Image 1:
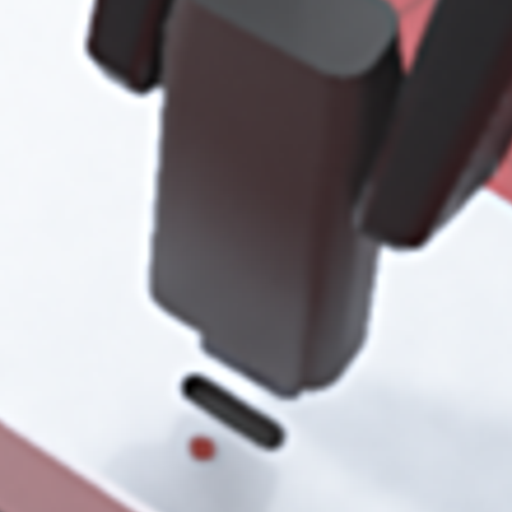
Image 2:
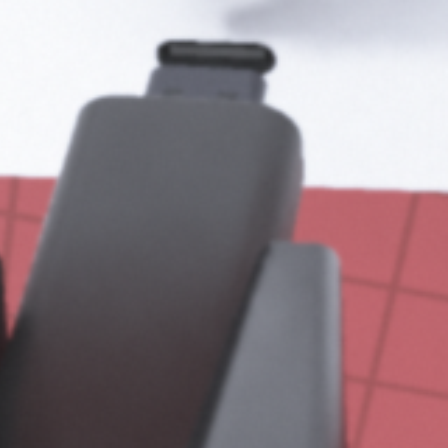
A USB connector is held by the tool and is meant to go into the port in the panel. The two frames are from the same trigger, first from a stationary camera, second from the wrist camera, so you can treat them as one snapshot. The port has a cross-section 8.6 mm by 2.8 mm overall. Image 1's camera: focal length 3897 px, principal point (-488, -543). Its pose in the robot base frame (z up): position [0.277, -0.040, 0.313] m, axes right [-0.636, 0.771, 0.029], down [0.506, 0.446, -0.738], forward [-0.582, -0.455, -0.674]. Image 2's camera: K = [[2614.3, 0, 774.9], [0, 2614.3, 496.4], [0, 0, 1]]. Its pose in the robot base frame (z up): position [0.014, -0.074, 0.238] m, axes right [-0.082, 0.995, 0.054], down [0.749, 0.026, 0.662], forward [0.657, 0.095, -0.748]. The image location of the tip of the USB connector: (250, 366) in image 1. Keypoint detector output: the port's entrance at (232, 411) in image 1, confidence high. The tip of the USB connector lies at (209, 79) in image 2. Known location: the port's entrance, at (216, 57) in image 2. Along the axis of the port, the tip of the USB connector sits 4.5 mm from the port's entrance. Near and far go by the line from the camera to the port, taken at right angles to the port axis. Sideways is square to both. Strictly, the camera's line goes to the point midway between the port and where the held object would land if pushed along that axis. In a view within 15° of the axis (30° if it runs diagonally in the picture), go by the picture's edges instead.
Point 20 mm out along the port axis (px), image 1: (278, 243)
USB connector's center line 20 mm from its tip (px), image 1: (268, 205)
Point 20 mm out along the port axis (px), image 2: (184, 221)
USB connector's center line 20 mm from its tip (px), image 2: (161, 271)
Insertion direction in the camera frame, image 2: [-0.05, -0.66, 0.75]
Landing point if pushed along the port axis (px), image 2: (215, 45)
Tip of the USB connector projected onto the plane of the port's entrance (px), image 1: (240, 402)
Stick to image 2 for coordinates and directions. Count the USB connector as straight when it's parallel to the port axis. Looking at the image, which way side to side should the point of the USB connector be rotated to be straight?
Left
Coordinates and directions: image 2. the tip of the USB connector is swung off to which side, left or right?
right
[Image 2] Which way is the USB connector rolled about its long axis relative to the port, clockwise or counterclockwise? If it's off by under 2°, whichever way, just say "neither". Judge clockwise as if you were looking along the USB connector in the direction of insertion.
neither
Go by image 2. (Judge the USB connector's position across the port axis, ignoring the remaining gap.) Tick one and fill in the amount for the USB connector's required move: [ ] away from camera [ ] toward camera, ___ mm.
Away from camera, 1.0 mm
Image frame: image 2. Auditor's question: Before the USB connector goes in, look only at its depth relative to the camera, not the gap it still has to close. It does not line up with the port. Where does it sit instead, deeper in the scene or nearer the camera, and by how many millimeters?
Nearer the camera, 1.0 mm
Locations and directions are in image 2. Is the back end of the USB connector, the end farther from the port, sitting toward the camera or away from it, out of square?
Away from it
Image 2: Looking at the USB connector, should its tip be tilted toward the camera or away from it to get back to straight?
away
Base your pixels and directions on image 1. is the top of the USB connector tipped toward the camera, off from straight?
yes
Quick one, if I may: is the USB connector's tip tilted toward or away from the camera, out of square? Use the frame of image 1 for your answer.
Away
